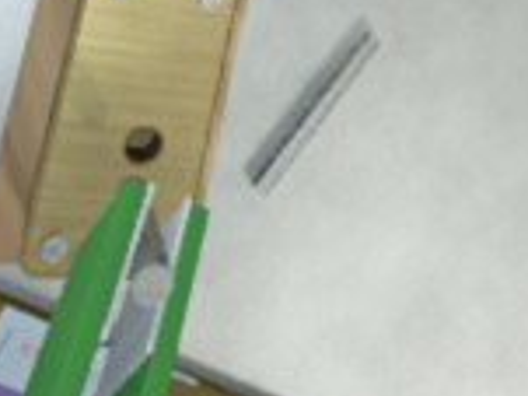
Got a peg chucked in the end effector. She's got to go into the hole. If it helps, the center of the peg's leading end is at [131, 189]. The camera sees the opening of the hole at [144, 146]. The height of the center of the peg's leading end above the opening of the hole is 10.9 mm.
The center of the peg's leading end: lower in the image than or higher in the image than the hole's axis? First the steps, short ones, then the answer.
Tip at [131, 189], hole at [144, 146]
Gap along the axis ≈ 10.9 mm
Pushed straight in, it lands at [127, 174]
Its miss has a component of 26.5 px toward the bottom of the picture
Scale that way ≈ 5.6 px/mm
Offset = 26.5 / 5.6 = 4.7 mm
Final answer: lower

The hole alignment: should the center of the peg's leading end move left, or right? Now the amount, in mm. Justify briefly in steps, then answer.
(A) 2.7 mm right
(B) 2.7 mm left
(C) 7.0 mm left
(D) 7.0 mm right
Tip at [131, 189], hole at [144, 146]
Gap along the axis ≈ 10.9 mm
Pushed straight in, it lands at [127, 174]
Its miss has a component of 15.4 px left
Scale that way ≈ 5.76 px/mm
Offset = 15.4 / 5.76 = 2.7 mm
Final answer: A

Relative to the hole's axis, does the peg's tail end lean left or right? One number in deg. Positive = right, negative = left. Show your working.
Tip at [131, 189]
30 mm back along its center line: [144, 245]
If it were straight, that would be at [145, 244]
The difference has a component of 1.7 px left
At about 7.53 px/mm, that's 1.7 / 7.53 = 0.2 mm
Its tail end leans asin(0.2 / 30) = 0° that way
Final answer: 0
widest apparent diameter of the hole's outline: 38 px
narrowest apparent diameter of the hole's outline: 33 px
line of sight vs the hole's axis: 13°
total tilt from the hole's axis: 0°
